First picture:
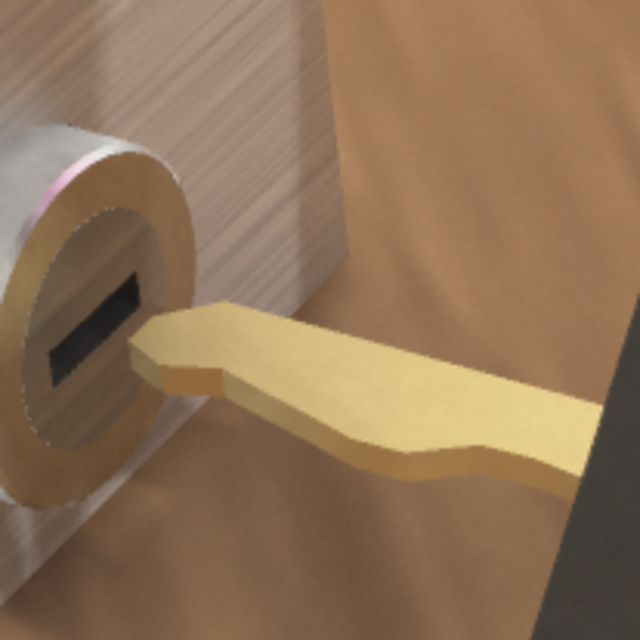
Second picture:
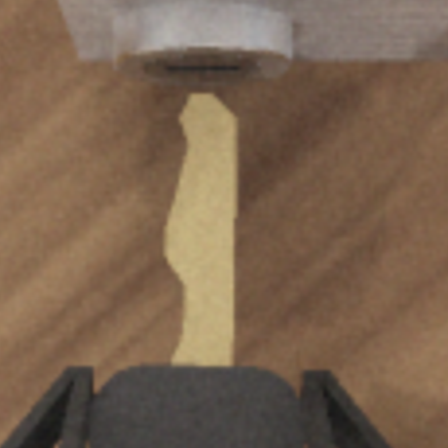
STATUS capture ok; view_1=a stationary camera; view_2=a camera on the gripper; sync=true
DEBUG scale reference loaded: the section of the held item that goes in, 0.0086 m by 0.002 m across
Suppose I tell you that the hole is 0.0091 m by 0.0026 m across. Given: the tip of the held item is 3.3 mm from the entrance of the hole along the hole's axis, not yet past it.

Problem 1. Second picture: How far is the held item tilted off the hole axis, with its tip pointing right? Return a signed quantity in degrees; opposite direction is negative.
0.2

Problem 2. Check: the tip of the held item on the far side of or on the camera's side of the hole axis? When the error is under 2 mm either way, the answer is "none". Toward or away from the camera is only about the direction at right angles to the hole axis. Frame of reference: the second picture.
none
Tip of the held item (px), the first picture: [142, 342]
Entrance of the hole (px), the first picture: [94, 329]
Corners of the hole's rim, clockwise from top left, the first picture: [47, 353], [135, 269], [140, 305], [52, 389]
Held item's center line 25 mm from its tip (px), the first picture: [520, 448]
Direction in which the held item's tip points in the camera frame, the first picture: [-0.92, -0.23, 0.32]
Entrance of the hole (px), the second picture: [202, 68]
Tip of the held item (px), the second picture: [201, 95]
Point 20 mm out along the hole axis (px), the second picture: [199, 230]
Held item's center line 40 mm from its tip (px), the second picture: [196, 419]
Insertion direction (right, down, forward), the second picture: [0.01, -1.00, -0.02]
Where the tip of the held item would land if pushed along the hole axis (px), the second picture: [201, 68]
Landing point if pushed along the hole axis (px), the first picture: [94, 329]

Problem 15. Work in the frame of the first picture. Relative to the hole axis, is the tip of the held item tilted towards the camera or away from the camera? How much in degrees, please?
Away, 0.1 deg
